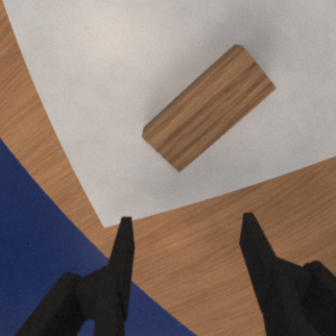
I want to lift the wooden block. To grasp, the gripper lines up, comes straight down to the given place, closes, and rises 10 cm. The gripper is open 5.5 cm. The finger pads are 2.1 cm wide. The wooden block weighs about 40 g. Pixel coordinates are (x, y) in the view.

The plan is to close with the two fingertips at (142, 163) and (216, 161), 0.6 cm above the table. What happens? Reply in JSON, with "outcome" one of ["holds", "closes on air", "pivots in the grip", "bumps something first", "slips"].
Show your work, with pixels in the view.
Way in: clear.
The fingers overlap it by 1.4 cm from their tips.
They meet a corner or a slope.
That's too steep for friction to hold.
Answer: {"outcome": "slips"}
